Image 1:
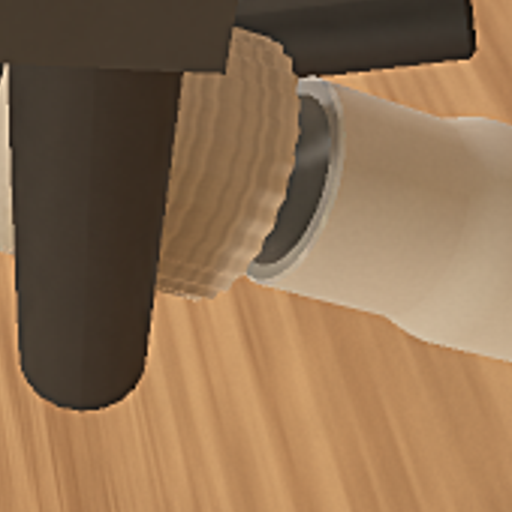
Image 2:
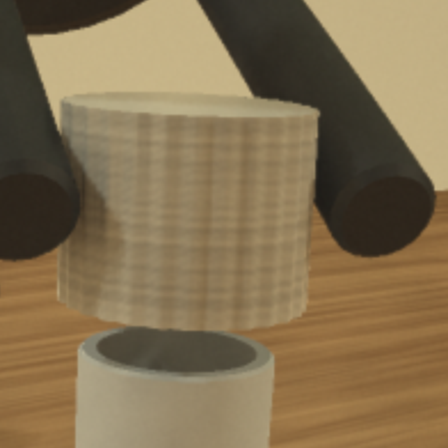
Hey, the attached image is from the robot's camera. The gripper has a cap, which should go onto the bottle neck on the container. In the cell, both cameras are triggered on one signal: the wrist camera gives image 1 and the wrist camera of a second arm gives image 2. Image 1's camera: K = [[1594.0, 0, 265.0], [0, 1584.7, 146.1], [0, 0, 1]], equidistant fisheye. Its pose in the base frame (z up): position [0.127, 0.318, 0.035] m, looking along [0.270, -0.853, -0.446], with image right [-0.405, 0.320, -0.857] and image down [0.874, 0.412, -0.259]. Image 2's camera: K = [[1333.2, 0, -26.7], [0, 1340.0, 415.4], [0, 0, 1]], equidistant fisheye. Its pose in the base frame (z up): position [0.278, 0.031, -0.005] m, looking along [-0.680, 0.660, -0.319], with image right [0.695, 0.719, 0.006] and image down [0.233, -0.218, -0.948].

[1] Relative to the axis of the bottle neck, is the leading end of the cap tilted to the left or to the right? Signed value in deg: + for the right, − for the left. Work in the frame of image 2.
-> 0

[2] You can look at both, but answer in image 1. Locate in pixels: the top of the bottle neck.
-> (282, 178)

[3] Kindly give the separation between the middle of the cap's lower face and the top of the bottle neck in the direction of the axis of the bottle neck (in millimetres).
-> 6.8

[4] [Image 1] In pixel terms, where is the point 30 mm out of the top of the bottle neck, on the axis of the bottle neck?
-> (46, 110)

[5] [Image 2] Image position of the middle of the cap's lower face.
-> (181, 298)

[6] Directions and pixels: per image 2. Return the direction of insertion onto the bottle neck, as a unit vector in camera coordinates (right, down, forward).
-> [-0.01, 0.95, 0.32]

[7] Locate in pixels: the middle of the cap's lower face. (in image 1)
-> (227, 168)

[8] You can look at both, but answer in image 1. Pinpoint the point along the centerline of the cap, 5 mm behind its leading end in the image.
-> (189, 157)

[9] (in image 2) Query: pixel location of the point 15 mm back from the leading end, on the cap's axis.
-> (186, 179)

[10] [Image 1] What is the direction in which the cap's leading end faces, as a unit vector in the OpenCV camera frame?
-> [0.86, 0.26, 0.45]

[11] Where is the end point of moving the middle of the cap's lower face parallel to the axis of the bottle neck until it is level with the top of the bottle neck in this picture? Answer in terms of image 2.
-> (179, 351)

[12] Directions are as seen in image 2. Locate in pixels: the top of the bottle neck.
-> (176, 349)

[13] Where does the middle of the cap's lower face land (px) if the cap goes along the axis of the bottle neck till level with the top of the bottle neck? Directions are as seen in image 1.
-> (278, 182)

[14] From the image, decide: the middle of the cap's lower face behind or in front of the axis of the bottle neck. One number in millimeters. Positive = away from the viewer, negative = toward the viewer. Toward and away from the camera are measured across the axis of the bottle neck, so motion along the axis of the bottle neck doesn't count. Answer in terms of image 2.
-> -0.8
